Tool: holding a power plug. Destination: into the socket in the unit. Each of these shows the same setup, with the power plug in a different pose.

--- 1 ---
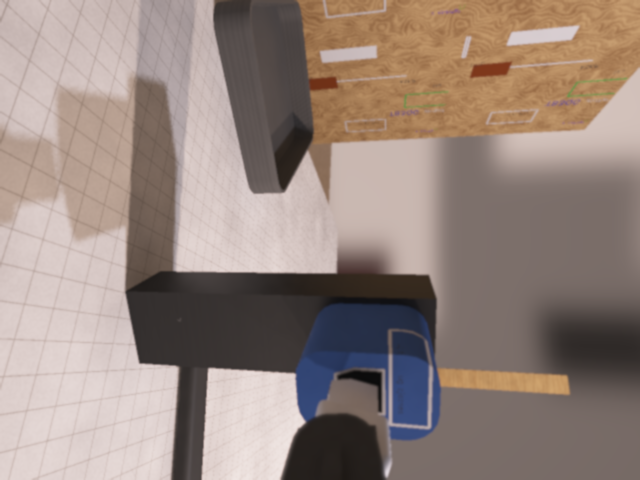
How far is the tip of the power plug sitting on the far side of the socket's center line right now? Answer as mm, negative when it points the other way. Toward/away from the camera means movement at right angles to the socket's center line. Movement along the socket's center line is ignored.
0
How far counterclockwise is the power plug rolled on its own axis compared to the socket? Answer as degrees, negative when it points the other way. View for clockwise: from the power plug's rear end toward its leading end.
-15.2

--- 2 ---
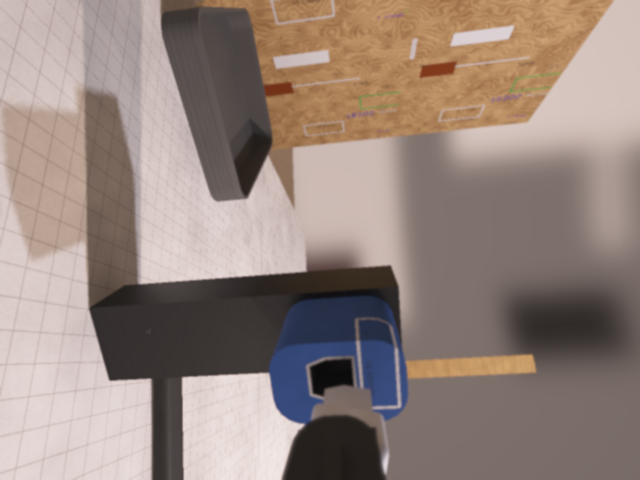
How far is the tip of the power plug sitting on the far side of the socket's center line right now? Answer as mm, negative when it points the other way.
+3
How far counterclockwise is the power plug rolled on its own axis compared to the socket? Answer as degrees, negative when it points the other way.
-12.0

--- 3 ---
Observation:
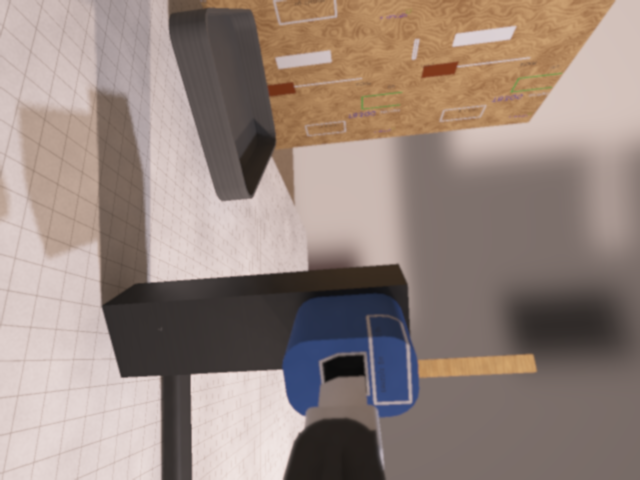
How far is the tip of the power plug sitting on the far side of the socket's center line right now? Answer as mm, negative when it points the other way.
0
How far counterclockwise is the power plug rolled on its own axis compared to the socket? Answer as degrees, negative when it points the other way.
0.0

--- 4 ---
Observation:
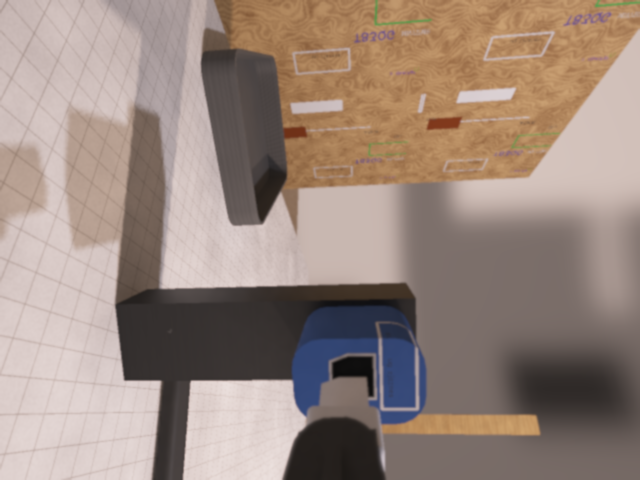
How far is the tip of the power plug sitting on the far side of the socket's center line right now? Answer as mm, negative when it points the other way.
0
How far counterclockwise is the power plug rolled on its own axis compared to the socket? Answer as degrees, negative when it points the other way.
-0.6
